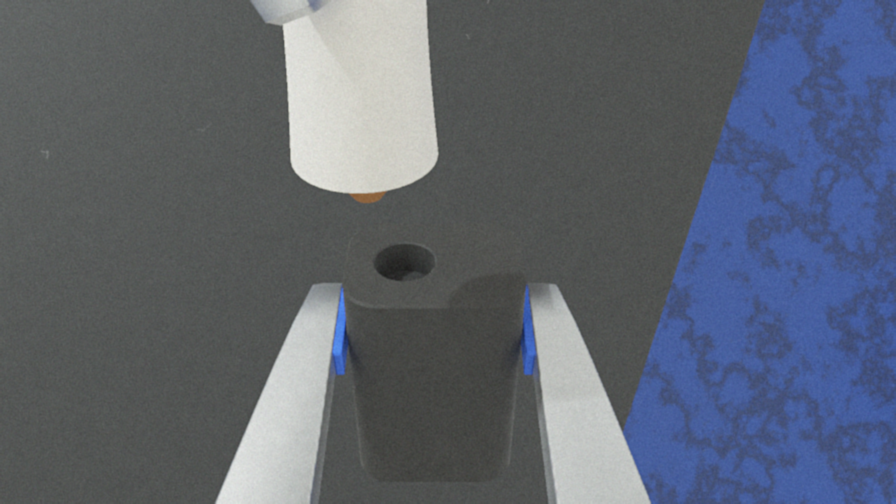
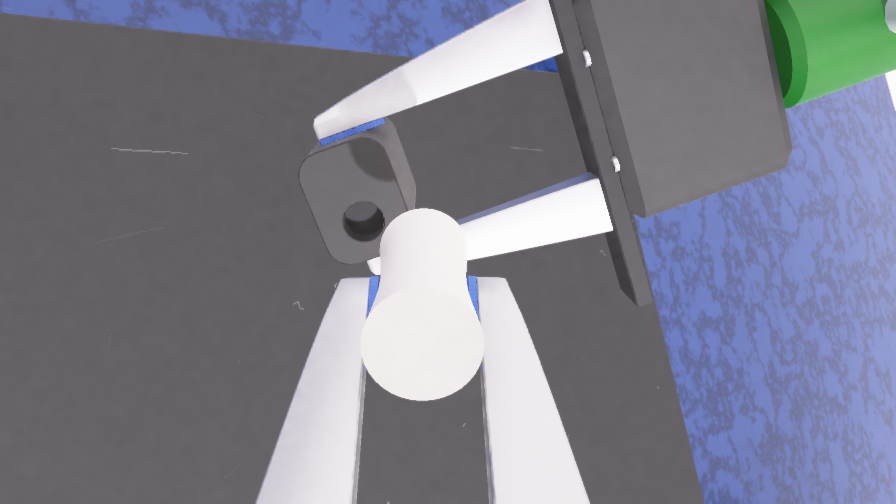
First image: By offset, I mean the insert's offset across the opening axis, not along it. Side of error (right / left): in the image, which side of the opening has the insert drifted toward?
Left

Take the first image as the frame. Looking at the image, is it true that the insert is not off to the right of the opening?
Yes

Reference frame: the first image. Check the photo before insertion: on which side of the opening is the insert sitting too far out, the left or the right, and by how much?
The left, 6 mm

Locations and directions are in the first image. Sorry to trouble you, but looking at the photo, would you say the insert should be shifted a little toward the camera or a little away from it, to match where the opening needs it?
away

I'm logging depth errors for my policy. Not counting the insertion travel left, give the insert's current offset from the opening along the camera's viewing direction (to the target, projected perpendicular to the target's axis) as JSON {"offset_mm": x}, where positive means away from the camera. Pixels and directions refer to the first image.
{"offset_mm": -18}

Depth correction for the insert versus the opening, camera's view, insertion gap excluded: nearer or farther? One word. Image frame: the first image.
farther
